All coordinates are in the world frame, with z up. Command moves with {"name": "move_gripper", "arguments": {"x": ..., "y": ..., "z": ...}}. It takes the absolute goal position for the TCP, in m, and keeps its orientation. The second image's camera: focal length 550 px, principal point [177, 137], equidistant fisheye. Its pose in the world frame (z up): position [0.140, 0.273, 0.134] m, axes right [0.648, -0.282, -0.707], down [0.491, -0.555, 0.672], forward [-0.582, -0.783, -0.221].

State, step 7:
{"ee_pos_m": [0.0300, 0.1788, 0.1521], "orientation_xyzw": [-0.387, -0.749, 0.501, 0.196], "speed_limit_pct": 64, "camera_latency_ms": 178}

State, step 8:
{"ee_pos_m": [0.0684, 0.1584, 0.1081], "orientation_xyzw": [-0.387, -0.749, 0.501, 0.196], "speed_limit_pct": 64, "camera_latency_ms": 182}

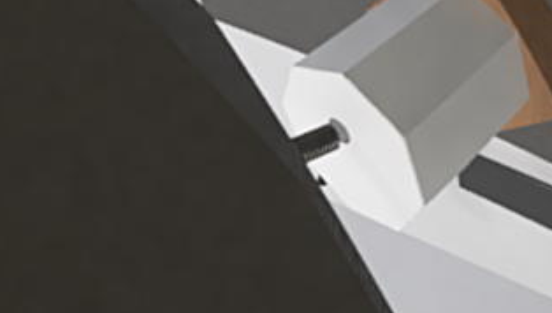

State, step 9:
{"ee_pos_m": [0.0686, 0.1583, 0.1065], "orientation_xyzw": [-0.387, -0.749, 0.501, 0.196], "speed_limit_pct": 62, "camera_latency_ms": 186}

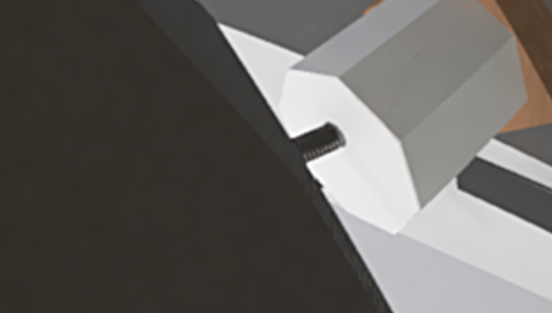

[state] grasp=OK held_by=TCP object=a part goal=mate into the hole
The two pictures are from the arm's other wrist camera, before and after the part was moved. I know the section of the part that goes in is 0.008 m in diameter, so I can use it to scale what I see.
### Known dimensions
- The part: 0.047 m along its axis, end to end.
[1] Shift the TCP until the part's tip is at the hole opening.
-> {"name": "move_gripper", "arguments": {"x": 0.0687, "y": 0.1582, "z": 0.1055}}

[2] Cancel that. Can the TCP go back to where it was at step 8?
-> {"name": "move_gripper", "arguments": {"x": 0.0684, "y": 0.1584, "z": 0.1081}}
